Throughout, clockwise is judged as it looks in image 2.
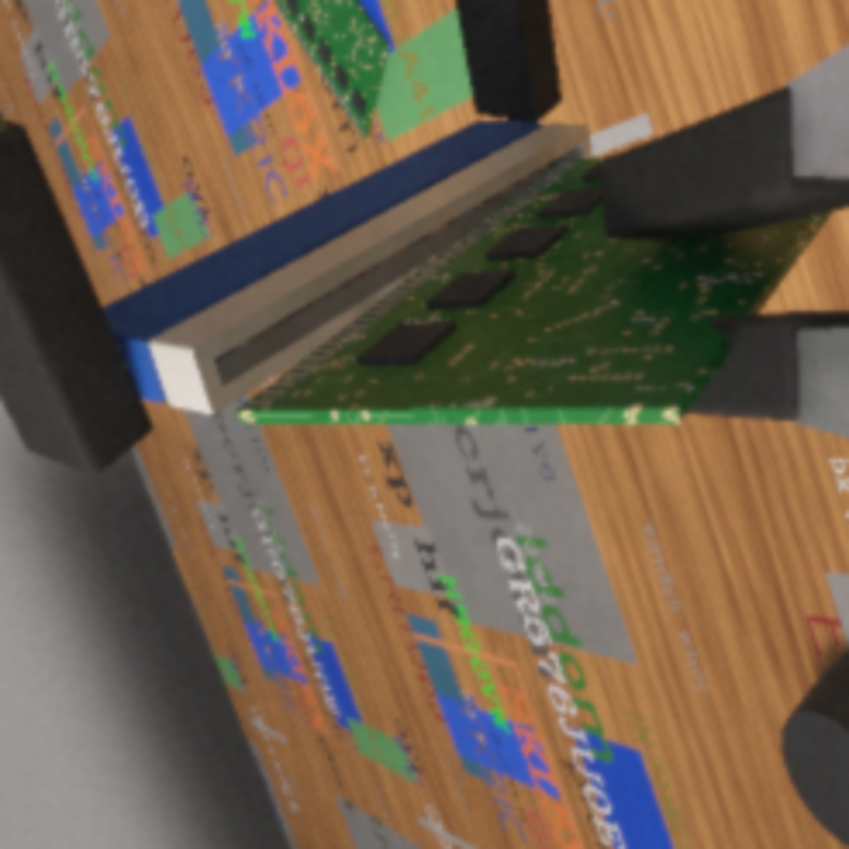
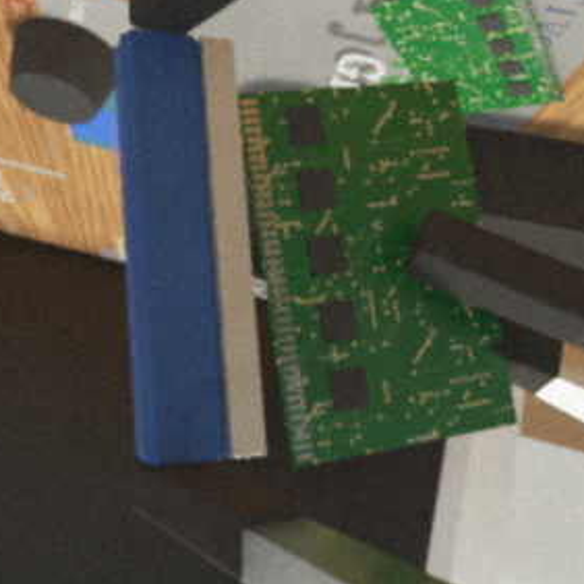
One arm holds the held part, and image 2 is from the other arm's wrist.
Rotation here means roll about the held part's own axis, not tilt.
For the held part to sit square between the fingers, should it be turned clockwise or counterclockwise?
Counterclockwise
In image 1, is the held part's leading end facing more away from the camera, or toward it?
Away
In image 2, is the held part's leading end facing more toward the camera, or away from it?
Toward
